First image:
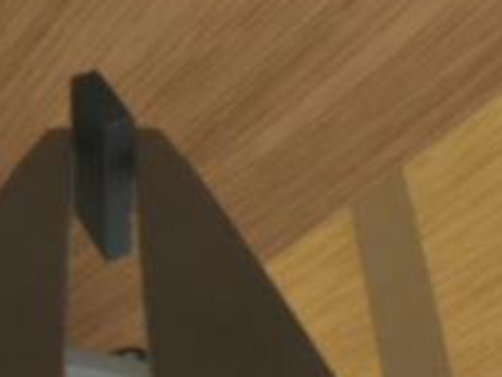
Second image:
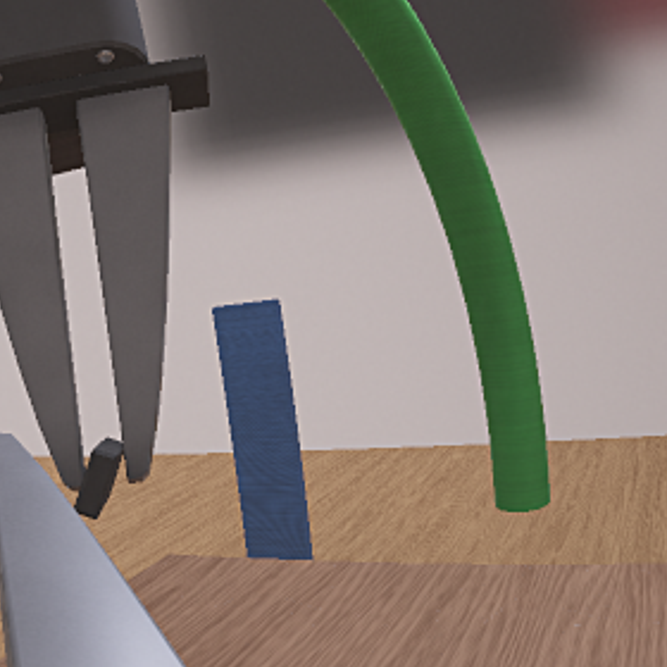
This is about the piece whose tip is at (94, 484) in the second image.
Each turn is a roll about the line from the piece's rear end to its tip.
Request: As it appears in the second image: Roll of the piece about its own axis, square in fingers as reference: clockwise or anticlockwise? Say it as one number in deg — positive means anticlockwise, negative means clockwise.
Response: -27
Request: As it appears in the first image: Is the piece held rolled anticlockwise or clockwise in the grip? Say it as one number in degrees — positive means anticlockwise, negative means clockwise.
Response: 27
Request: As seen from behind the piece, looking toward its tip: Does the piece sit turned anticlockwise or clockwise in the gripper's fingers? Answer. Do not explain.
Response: Anticlockwise
